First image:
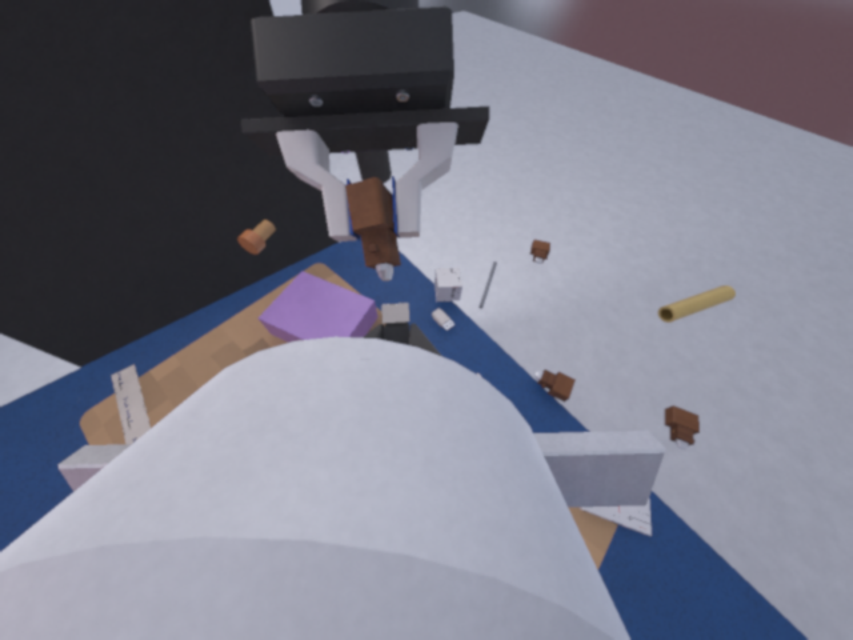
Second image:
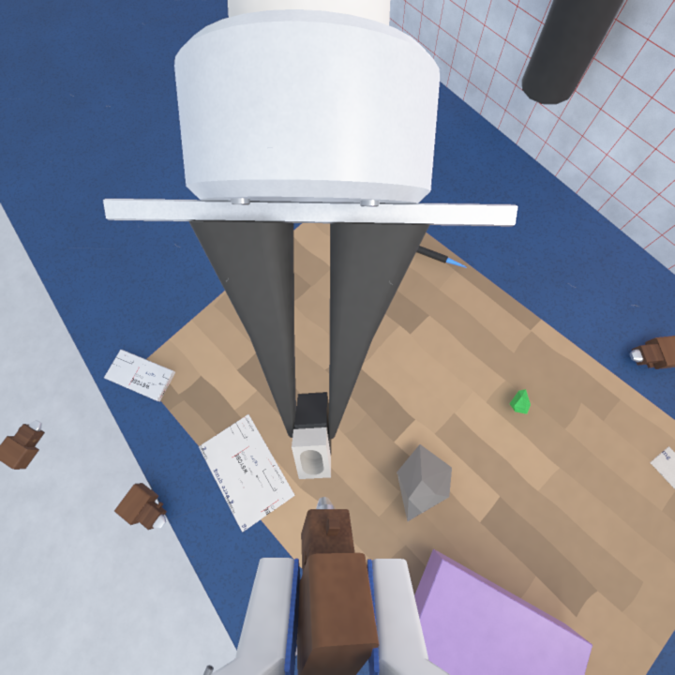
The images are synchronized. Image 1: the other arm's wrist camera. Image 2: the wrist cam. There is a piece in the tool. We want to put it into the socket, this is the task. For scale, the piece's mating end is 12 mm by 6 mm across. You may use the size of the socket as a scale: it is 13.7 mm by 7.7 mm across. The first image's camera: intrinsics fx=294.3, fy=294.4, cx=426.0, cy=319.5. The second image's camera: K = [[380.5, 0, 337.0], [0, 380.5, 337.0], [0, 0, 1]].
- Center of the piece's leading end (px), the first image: (386, 279)
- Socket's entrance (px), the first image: (395, 304)
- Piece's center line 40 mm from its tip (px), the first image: (372, 196)
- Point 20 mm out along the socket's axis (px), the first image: (392, 260)
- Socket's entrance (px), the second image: (311, 462)
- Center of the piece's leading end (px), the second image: (322, 502)
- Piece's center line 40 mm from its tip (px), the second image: (335, 655)
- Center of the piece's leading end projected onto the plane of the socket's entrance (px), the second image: (323, 472)
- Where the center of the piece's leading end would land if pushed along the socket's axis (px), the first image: (388, 304)

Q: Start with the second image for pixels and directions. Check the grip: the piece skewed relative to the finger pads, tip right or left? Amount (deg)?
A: Left, 6°

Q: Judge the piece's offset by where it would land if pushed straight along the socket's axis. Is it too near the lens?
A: No

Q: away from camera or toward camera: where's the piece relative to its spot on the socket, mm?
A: away from camera, 5 mm

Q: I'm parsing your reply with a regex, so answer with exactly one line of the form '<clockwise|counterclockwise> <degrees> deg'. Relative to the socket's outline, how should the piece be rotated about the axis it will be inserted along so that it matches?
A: counterclockwise 16 deg

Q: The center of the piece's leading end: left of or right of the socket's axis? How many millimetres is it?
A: Right, 4 mm

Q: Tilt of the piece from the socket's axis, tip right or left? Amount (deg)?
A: Left, 6°

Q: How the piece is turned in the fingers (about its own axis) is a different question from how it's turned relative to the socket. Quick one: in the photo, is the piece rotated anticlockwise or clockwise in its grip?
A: It's rotated clockwise in its grip.

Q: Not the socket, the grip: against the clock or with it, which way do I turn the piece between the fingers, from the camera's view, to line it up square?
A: against

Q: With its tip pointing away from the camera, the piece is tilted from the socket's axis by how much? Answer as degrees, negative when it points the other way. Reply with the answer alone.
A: -2

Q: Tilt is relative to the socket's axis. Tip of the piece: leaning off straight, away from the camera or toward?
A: Toward
